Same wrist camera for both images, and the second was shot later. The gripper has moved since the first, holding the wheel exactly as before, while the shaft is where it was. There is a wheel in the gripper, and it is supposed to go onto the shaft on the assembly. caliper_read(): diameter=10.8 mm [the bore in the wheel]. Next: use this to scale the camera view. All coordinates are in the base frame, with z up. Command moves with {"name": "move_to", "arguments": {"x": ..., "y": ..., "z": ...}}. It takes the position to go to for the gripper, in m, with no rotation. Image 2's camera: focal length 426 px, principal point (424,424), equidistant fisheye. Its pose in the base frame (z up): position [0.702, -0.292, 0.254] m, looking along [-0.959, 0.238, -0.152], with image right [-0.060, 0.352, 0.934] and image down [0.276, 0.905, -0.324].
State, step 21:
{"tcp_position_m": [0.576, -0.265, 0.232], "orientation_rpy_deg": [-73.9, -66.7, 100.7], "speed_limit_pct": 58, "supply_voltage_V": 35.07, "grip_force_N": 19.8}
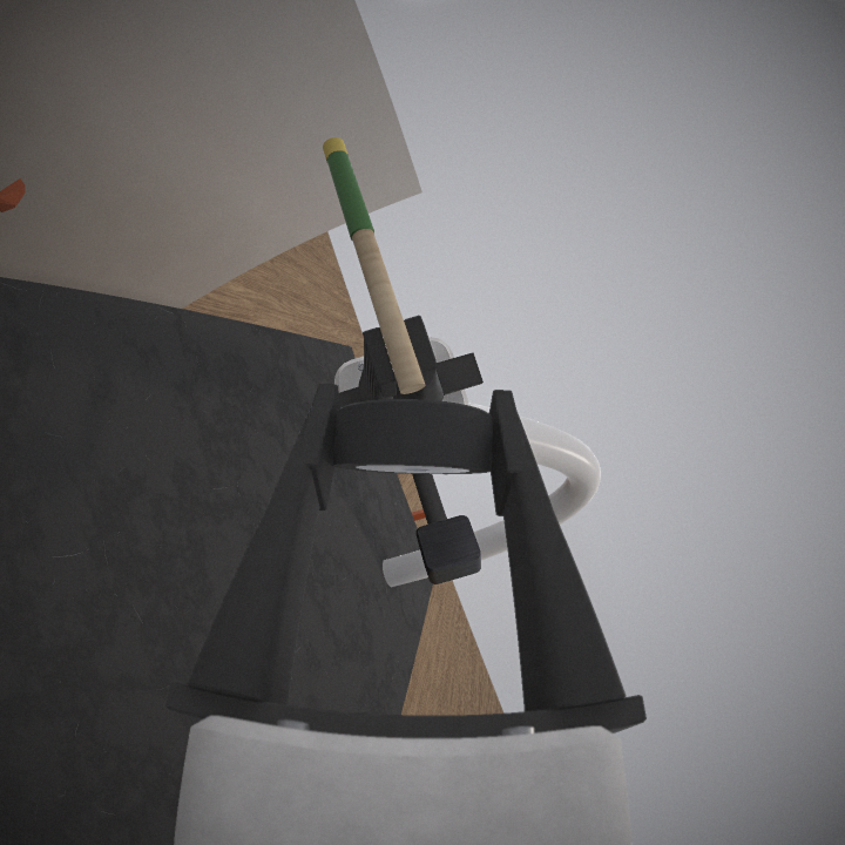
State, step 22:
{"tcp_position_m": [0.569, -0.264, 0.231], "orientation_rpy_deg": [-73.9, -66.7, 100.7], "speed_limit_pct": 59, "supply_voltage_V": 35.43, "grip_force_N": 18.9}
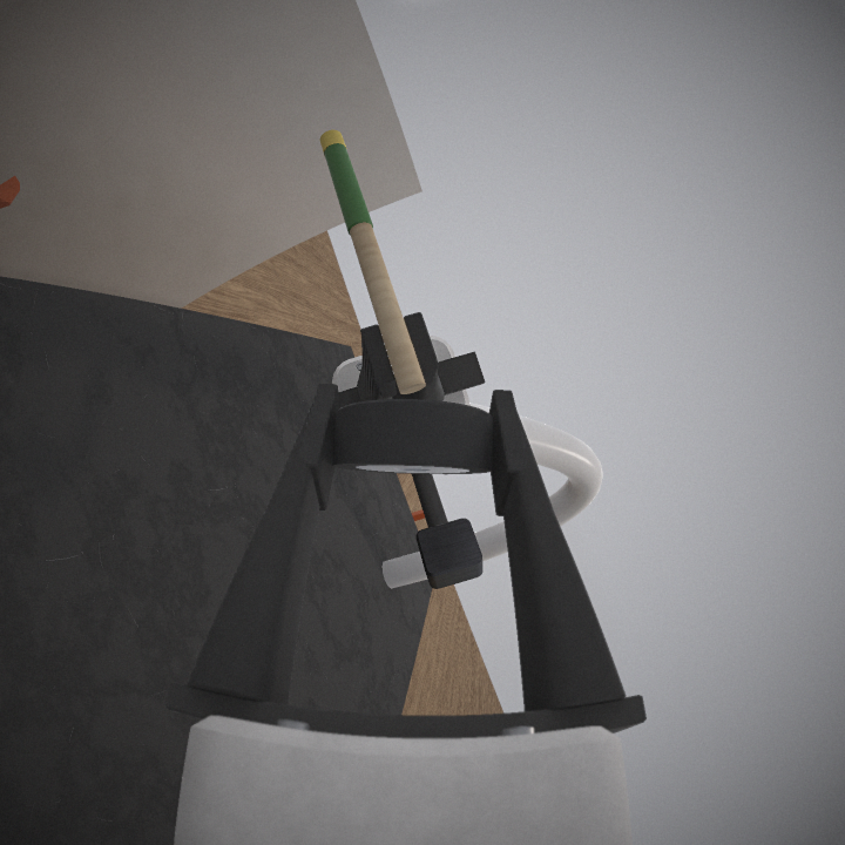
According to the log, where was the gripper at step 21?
[0.576, -0.265, 0.232]
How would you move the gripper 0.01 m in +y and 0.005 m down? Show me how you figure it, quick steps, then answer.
Now at [0.569, -0.264, 0.231]
Move by [0.000, 0.010, -0.005]
x: 0.569 + 0.000 = 0.569
y: -0.264 + 0.010 = -0.254
z: 0.231 - 0.005 = 0.226
So: {"name": "move_to", "arguments": {"x": 0.569, "y": -0.254, "z": 0.226}}
